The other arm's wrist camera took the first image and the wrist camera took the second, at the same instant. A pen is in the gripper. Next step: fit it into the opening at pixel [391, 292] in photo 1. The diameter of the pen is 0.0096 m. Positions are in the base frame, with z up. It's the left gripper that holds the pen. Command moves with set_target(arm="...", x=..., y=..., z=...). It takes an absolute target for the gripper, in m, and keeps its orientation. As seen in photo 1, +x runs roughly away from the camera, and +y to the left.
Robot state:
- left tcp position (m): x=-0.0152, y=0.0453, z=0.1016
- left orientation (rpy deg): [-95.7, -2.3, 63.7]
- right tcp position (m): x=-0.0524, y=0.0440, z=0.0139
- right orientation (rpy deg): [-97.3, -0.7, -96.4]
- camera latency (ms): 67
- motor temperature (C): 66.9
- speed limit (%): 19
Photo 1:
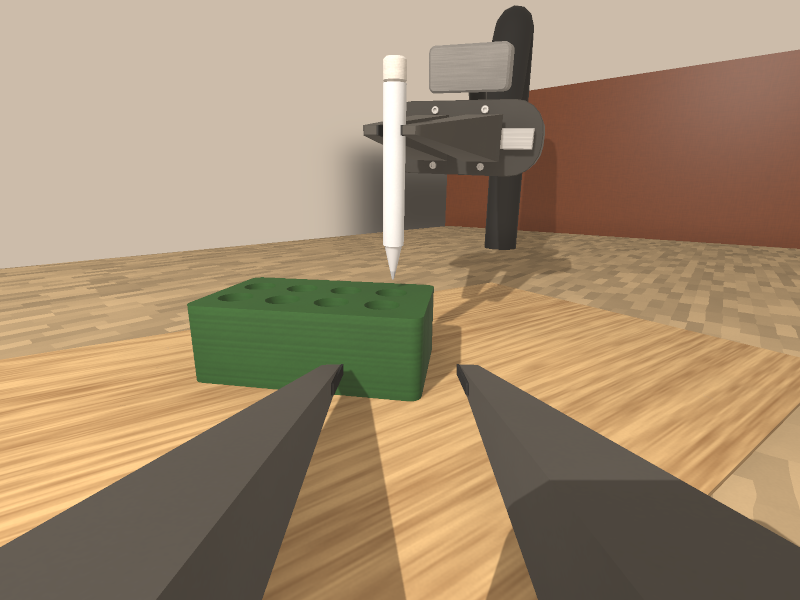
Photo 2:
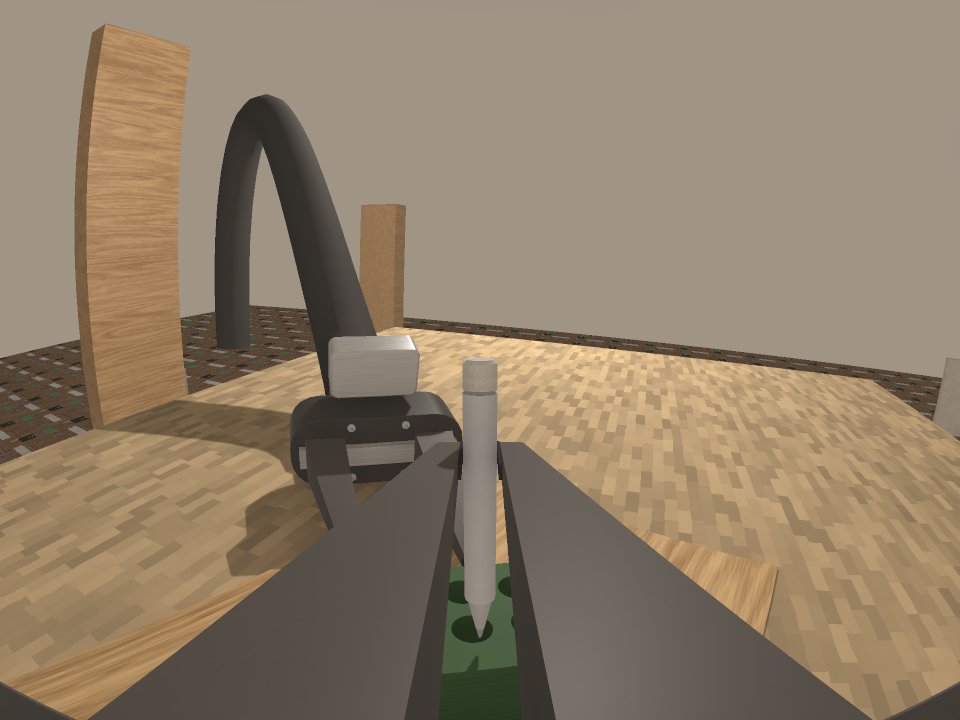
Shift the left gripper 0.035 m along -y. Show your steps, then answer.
Now at x=-0.0152, y=0.0453, z=0.1016
Move by x=0.0000, y=-0.0350, z=0.0000
x: -0.0152 + 0.0000 = -0.0152
y: 0.0453 - 0.0350 = 0.0103
z: 0.1016 + 0.0000 = 0.1016
=> set_target(arm="left", x=-0.0152, y=0.0103, z=0.1016)
